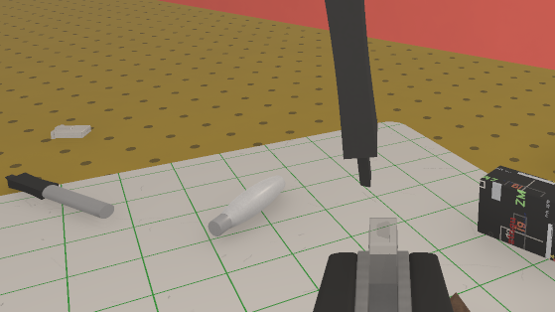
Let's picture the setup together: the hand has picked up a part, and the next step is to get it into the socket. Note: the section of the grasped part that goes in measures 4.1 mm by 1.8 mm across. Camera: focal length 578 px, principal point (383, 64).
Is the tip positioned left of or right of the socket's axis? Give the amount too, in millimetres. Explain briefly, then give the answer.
Tip at (365, 180), socket at (383, 229)
Gap along the axis ≈ 10.5 mm
Pushed straight in, it lands at (366, 230)
Its miss has a component of 16.7 px left
Scale that way ≈ 5.75 px/mm
Offset = 16.7 / 5.75 = 2.9 mm
Answer: Left, 2.9 mm
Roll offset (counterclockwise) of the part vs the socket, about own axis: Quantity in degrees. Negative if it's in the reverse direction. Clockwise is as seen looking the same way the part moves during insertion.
0
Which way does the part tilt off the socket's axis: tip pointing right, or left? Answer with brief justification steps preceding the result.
Tip at (365, 180)
30 mm back along its center line: (346, 9)
If it were straight, that would be at (363, 8)
The difference has a component of 16.2 px left
At about 6.88 px/mm, that's 16.2 / 6.88 = 2.4 mm
Its rear end leans asin(2.4 / 30) = 5° that way, so its tip points right
Answer: Right
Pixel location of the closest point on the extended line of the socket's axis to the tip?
(383, 179)
